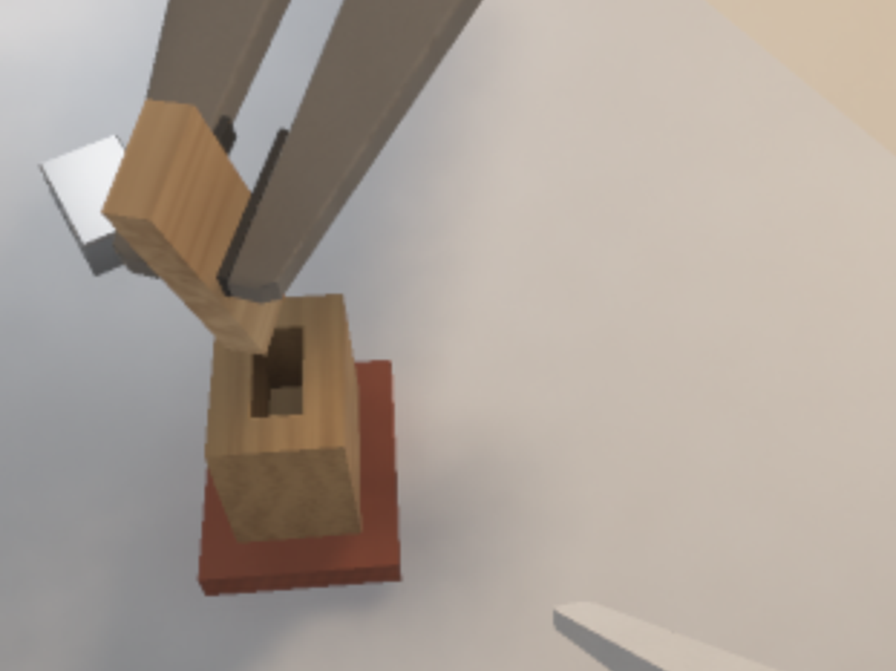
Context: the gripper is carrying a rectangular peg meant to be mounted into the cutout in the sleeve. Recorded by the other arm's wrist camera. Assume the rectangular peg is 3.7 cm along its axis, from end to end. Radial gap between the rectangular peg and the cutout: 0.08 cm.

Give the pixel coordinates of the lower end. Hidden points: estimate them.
[261, 304]
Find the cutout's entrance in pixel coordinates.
[277, 370]
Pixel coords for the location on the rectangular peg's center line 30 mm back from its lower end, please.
[173, 190]
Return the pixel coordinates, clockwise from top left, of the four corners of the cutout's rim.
[254, 330], [303, 326], [301, 413], [250, 417]
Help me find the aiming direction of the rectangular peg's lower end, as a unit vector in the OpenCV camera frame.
[0.14, 0.41, 0.90]
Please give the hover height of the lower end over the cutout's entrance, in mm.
16.4 mm
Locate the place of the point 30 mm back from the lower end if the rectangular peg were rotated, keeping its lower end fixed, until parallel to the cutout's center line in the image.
[218, 135]
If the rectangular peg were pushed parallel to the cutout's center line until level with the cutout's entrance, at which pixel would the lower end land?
[279, 375]
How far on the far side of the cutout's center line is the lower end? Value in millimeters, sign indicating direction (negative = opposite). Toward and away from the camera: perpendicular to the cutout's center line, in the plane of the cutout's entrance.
-1.0
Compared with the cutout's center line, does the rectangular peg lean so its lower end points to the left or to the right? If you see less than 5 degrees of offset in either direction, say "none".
right
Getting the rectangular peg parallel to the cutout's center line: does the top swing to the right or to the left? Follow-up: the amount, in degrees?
right, 12 degrees
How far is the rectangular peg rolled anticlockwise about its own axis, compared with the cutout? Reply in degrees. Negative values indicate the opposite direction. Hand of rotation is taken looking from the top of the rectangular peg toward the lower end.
-19
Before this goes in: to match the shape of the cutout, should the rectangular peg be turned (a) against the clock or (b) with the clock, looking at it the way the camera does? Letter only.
a
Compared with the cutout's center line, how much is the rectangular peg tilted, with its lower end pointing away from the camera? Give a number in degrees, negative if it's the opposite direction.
+11
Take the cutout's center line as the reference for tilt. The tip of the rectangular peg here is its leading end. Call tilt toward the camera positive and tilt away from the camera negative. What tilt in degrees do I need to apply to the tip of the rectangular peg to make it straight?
+11°
